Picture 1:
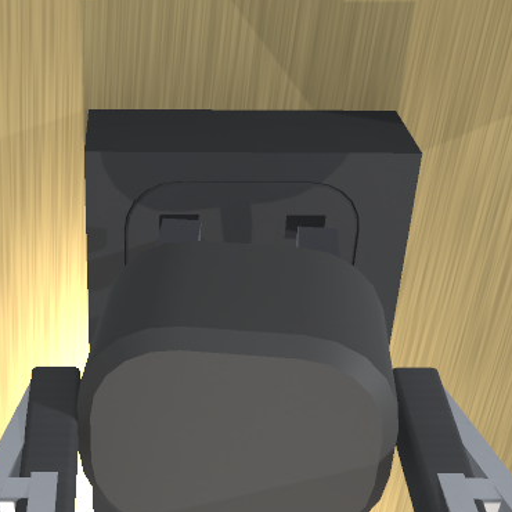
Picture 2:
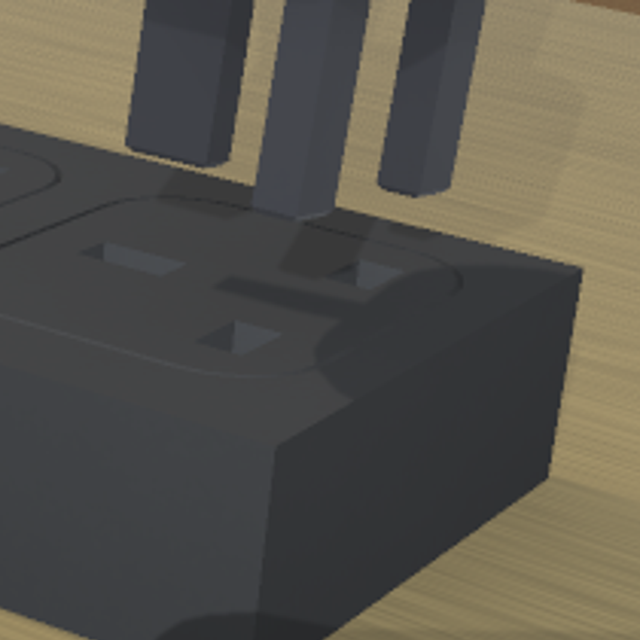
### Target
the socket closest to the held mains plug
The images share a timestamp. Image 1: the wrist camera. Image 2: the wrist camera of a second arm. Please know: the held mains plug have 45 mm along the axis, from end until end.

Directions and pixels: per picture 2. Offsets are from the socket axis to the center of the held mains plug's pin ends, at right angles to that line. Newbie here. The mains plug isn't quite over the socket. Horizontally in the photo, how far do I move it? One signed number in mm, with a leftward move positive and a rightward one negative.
+3.1 mm
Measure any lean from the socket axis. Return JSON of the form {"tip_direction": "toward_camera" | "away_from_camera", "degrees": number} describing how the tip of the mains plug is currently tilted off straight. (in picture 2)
{"tip_direction": "toward_camera", "degrees": 6}
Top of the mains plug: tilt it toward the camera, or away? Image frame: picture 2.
Toward
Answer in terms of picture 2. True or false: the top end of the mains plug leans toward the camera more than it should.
False
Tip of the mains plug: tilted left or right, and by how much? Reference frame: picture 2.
Left by 3°
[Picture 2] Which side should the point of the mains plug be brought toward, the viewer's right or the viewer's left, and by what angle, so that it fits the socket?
The viewer's right, 3°
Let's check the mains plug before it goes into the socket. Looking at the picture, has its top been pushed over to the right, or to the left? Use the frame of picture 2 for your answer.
Right
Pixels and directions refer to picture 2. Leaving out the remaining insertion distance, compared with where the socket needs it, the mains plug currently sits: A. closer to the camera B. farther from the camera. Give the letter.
A
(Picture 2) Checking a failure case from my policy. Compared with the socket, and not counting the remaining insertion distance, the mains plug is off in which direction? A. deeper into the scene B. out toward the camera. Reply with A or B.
B
